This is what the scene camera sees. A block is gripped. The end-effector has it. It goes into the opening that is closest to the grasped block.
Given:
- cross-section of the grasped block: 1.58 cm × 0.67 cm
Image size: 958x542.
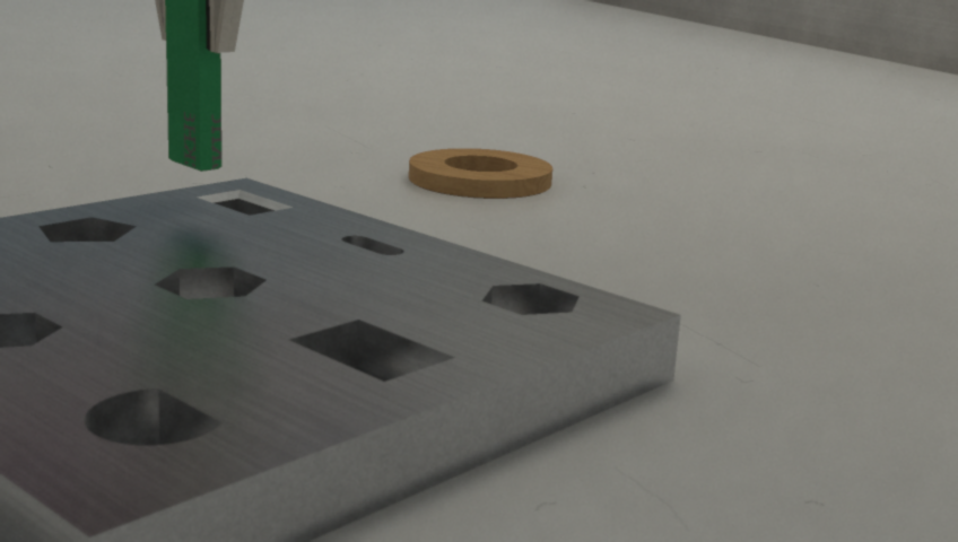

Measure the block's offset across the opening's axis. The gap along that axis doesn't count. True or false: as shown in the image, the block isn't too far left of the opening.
False
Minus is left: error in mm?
-13.1 mm
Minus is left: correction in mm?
13.1 mm
